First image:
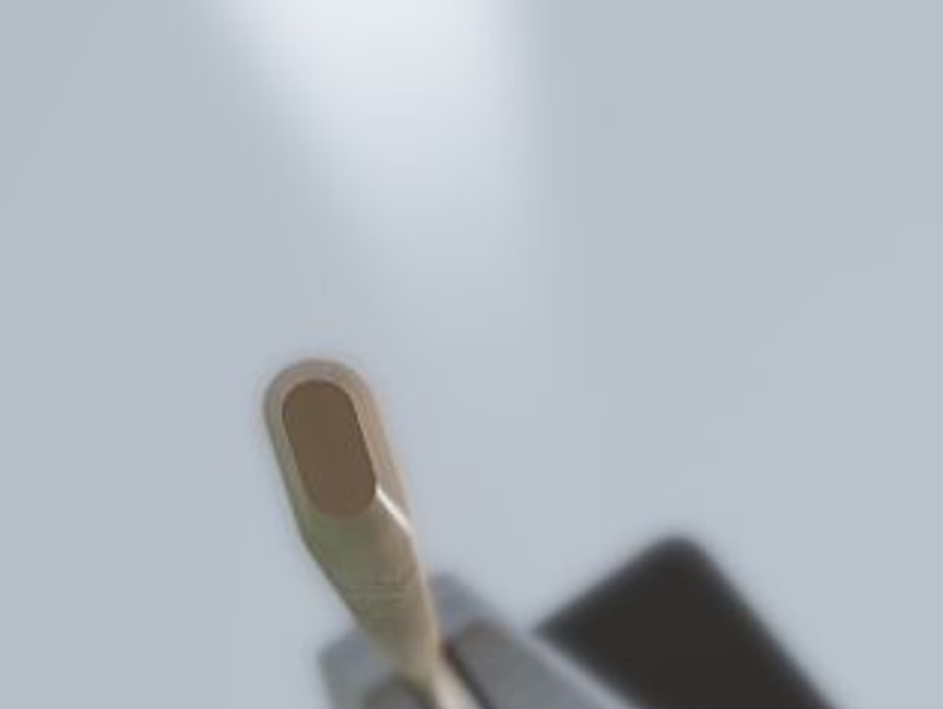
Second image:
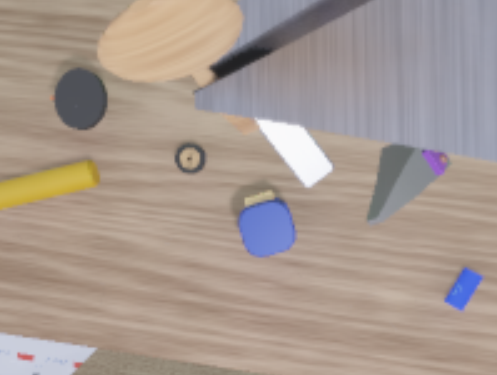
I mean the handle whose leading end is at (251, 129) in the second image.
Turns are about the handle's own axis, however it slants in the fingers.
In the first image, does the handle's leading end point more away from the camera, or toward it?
toward
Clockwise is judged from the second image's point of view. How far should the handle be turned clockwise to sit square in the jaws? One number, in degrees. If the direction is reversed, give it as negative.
19
